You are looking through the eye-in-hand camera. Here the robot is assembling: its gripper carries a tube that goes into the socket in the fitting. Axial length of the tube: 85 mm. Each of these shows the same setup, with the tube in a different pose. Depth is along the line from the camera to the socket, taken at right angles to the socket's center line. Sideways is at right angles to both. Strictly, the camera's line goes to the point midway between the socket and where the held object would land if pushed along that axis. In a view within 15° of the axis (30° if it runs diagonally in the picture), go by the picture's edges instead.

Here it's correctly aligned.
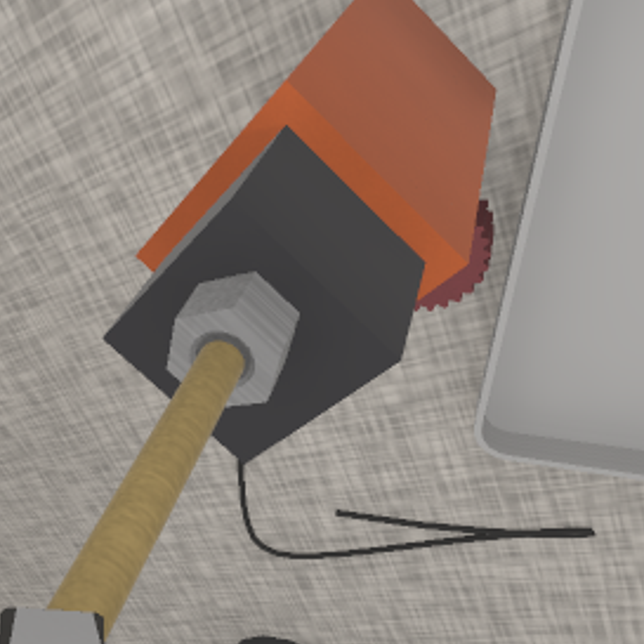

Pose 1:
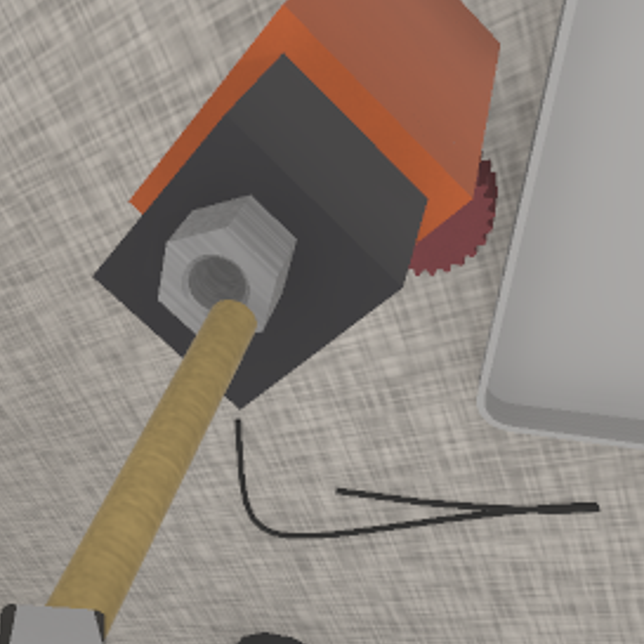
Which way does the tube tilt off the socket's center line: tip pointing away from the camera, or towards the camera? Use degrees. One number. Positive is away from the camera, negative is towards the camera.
-7

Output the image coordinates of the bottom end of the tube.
(232, 320)

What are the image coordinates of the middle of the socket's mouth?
(215, 287)

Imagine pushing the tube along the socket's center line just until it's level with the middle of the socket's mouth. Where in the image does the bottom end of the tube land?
(238, 311)

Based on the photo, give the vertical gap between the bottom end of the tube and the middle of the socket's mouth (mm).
3.2
